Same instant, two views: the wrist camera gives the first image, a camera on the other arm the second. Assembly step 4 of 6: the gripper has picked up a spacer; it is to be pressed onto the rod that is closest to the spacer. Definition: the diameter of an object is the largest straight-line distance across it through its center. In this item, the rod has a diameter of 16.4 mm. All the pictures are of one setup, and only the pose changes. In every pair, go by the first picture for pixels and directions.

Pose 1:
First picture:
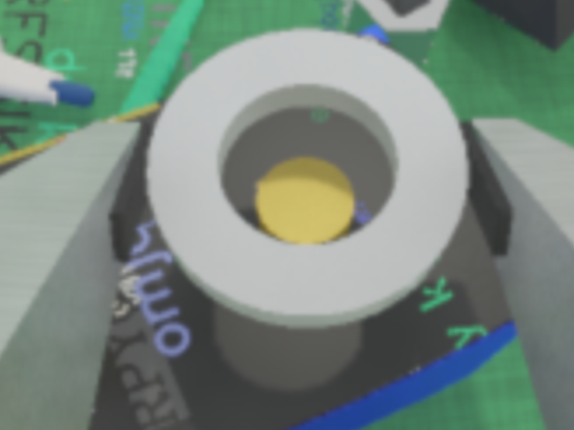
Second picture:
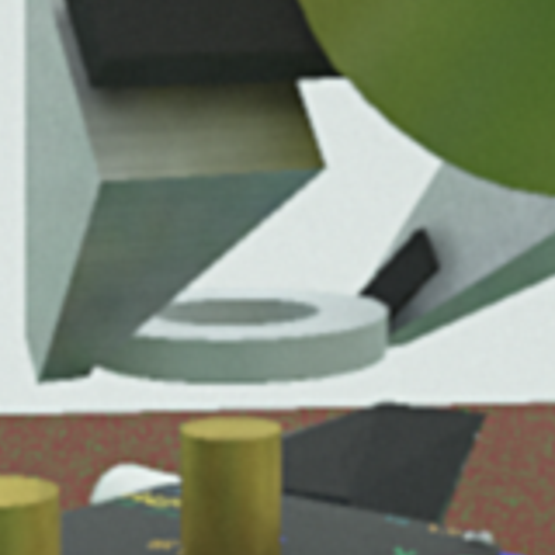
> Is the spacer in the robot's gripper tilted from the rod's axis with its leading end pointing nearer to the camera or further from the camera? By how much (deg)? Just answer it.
Further, 1 degree

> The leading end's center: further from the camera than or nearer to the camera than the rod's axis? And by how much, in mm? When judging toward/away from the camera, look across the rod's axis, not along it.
Nearer, 2.0 mm

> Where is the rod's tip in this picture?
(305, 199)

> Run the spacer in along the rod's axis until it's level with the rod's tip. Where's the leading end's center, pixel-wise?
(305, 210)

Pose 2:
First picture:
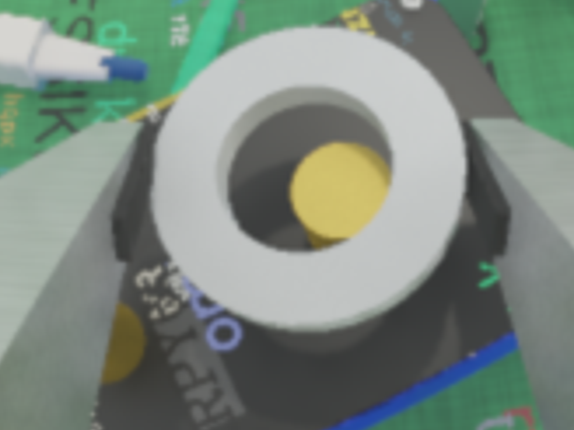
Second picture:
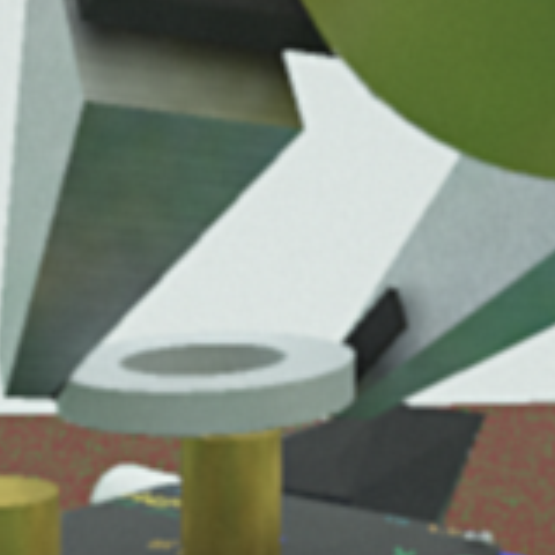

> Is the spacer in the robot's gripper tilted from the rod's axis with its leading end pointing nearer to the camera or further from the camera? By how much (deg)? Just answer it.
Nearer, 1 degree

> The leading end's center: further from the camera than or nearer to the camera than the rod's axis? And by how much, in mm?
Further, 1.4 mm

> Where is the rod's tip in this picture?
(342, 189)

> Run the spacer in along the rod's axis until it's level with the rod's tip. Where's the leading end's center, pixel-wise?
(314, 190)

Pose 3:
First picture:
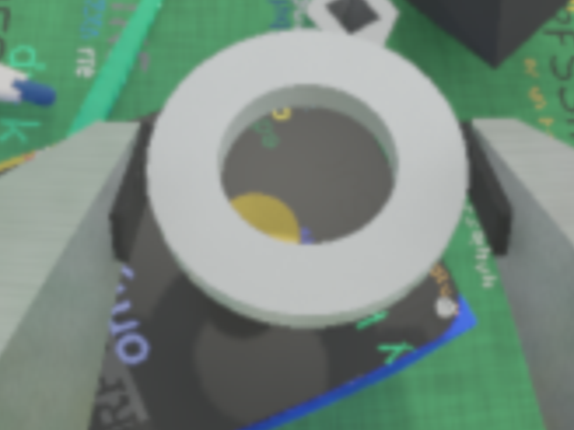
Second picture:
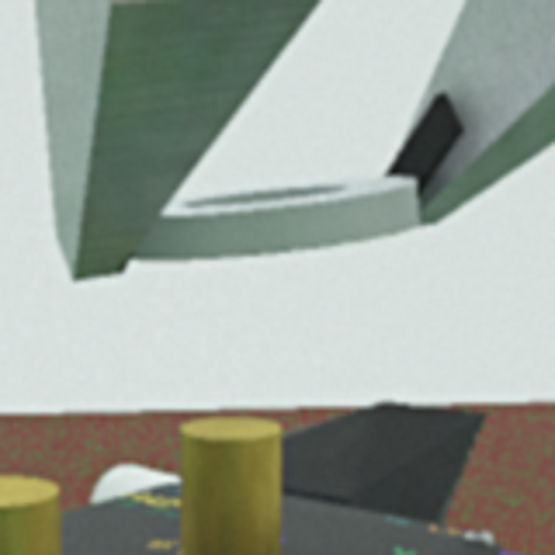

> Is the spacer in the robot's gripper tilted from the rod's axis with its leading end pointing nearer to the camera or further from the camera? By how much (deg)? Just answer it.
Nearer, 3 degrees

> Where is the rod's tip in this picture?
(255, 234)

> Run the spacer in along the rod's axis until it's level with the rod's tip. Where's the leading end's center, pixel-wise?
(290, 236)

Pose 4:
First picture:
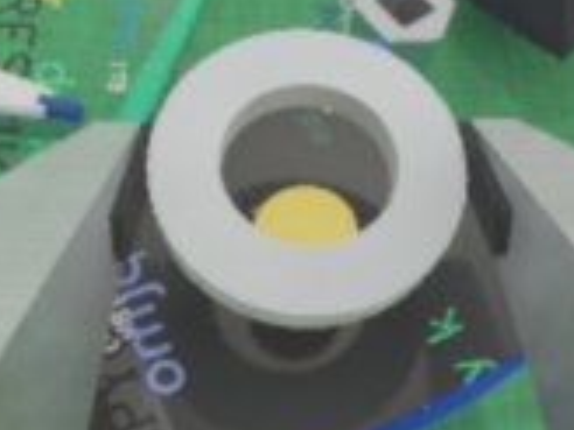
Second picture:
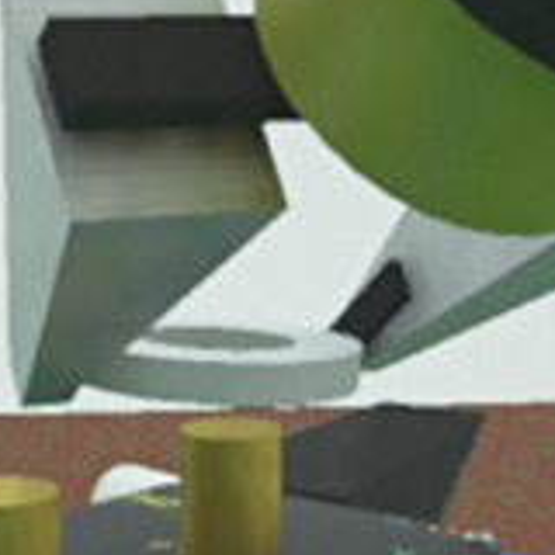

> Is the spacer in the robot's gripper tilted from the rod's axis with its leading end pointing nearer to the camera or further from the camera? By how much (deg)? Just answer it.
0 degrees

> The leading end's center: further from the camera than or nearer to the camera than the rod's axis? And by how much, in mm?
Further, 6.2 mm

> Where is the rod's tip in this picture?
(305, 232)

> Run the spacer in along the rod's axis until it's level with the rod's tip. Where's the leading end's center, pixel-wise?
(304, 197)
